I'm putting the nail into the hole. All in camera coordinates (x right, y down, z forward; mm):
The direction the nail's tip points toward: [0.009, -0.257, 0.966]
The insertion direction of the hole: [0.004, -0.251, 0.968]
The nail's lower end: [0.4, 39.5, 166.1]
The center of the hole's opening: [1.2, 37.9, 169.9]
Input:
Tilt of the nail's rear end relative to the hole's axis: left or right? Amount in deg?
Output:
0°
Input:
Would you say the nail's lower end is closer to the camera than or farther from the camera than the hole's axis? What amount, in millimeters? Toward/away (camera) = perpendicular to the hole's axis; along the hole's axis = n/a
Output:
1 mm farther
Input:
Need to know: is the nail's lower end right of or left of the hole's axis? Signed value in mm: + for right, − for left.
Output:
-1
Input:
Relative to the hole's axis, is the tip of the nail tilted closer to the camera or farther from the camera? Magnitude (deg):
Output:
0°
